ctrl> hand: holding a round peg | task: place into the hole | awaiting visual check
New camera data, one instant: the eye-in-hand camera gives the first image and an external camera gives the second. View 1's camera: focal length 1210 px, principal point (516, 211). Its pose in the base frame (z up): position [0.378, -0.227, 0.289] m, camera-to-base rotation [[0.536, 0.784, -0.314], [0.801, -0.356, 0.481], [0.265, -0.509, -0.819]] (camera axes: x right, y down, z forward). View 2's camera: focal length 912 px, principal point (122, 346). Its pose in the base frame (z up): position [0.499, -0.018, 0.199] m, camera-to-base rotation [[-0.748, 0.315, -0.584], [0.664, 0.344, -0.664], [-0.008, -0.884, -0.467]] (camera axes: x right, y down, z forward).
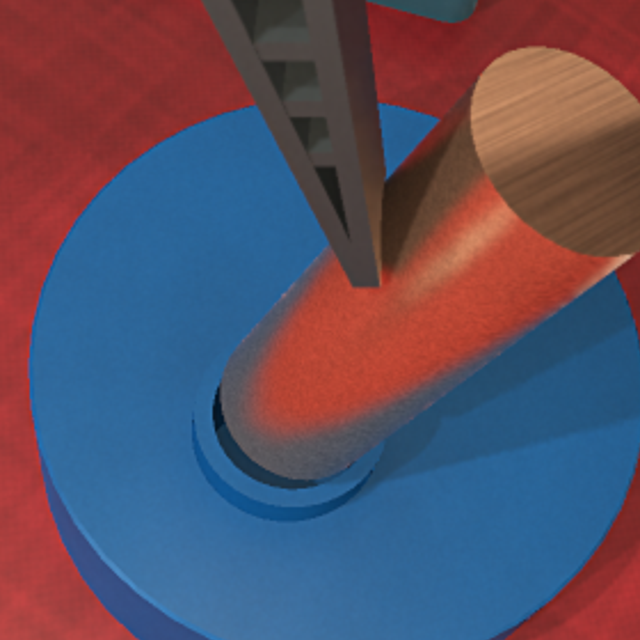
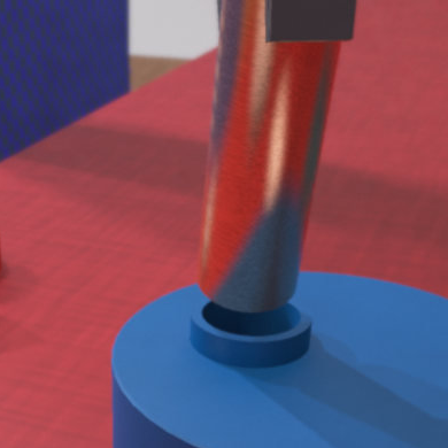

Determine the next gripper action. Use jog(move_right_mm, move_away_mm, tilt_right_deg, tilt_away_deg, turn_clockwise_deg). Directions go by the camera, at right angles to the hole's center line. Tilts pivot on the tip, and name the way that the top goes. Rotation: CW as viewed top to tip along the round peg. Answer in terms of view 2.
jog(1.8, 0.6, -3, 14, 0)
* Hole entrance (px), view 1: (294, 411)
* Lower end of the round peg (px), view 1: (300, 399)
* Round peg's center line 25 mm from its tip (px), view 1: (360, 344)
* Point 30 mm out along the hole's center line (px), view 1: (316, 339)
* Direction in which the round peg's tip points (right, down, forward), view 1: [-0.50, 0.45, 0.74]
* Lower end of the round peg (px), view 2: (246, 280)
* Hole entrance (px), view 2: (250, 314)
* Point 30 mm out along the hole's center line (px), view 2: (257, 213)
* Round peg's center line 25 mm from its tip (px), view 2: (256, 204)
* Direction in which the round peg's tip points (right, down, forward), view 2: [-0.02, 0.74, 0.67]
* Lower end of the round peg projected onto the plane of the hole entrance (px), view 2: (244, 314)
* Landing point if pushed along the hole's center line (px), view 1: (293, 422)
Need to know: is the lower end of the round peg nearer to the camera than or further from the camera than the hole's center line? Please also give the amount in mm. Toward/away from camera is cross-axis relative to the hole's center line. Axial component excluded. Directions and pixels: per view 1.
2 mm nearer
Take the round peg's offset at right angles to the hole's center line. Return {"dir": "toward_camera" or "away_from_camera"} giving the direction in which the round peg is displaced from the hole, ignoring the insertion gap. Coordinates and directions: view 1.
{"dir": "toward_camera"}
